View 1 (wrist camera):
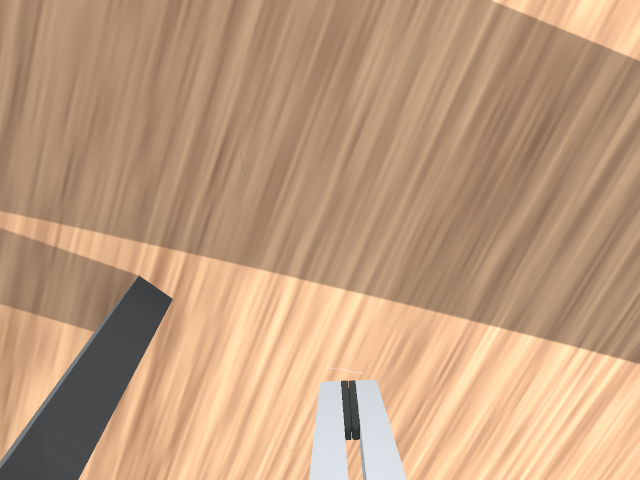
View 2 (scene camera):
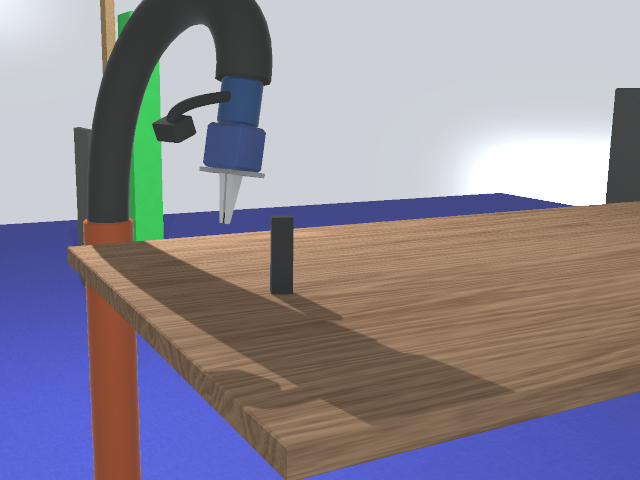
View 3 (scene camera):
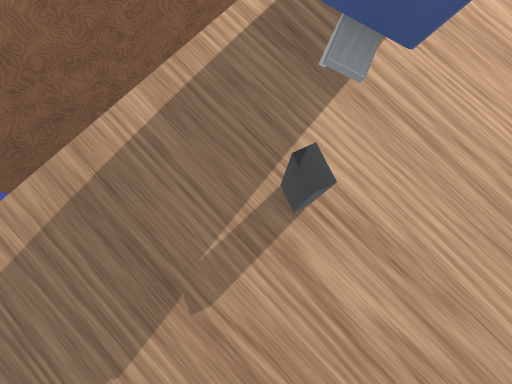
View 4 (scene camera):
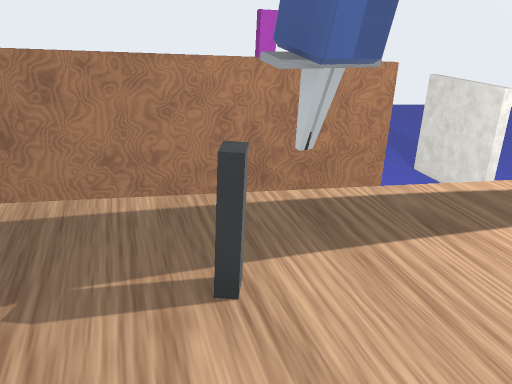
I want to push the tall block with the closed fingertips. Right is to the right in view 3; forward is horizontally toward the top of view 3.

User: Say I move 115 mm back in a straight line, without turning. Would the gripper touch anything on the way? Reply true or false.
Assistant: true
